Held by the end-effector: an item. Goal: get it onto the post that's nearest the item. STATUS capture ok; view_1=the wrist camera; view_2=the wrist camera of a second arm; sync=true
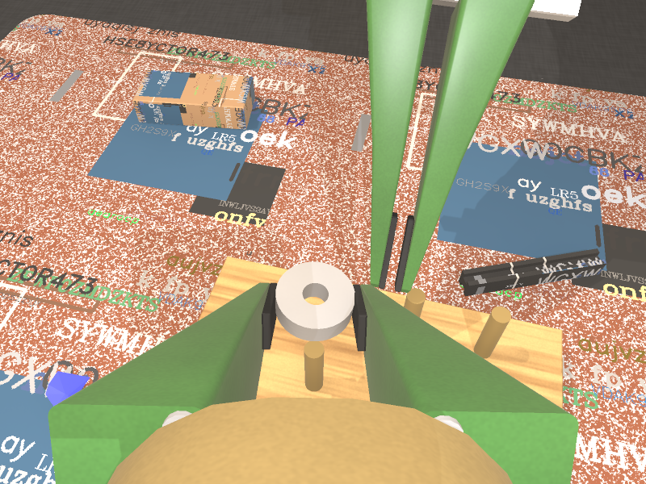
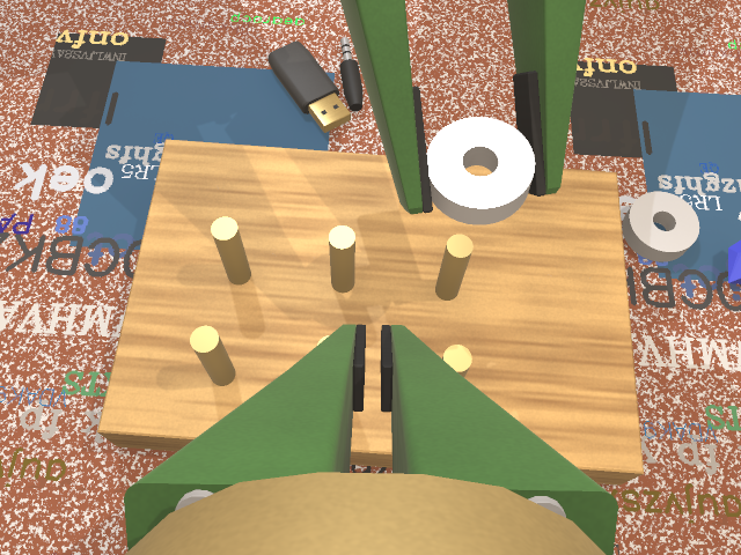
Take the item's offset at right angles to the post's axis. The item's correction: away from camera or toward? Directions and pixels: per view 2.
Toward the camera.
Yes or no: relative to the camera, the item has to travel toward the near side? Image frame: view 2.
Yes
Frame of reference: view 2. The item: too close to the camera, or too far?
Too far
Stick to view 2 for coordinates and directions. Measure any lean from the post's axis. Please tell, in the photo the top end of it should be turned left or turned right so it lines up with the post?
right
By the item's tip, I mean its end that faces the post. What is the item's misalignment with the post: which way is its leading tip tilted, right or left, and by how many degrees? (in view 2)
Right, 4 degrees
